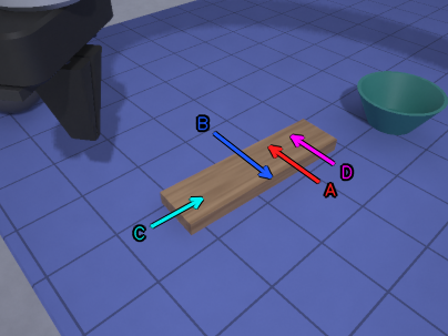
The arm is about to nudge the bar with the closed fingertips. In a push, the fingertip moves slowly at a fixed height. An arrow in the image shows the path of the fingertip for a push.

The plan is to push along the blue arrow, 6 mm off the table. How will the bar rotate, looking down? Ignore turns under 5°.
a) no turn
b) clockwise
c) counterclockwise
b
